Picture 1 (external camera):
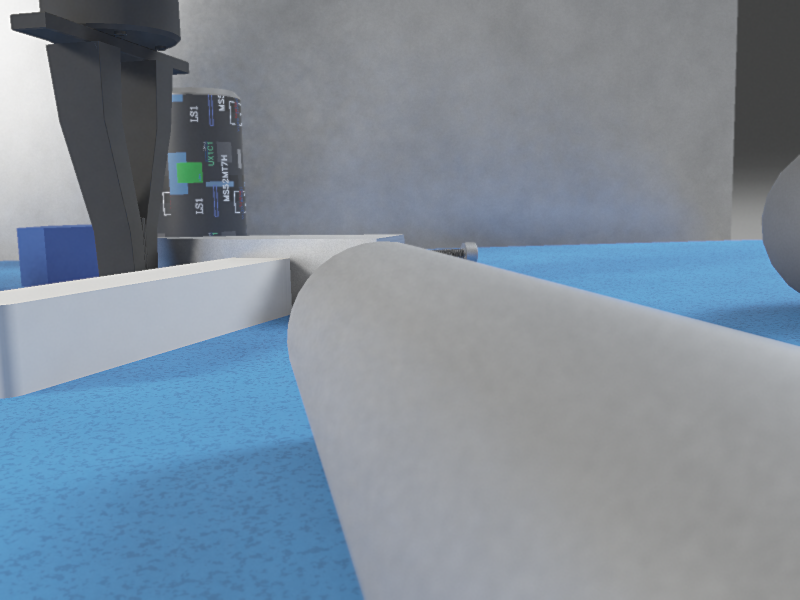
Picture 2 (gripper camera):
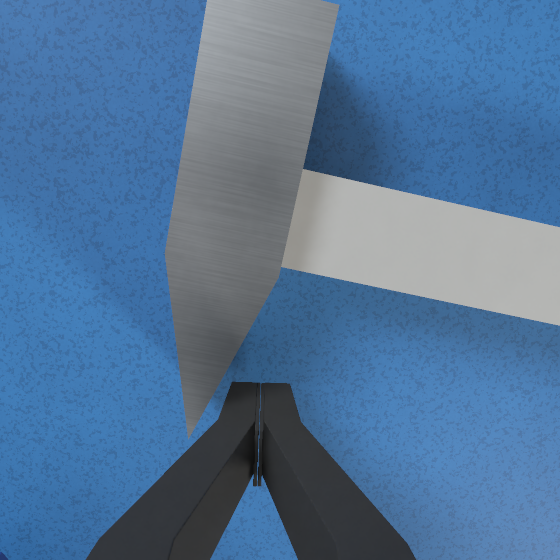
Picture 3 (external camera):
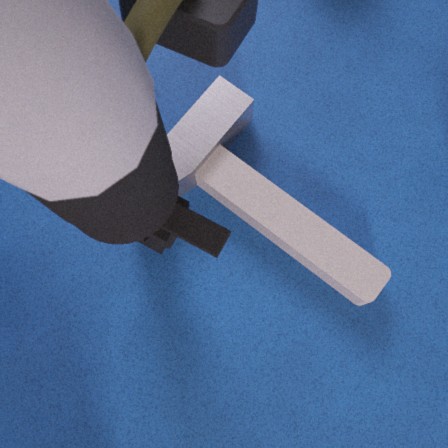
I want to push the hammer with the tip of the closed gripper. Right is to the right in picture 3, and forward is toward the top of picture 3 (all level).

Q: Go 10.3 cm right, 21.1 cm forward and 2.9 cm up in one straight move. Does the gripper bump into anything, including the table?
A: Yes.
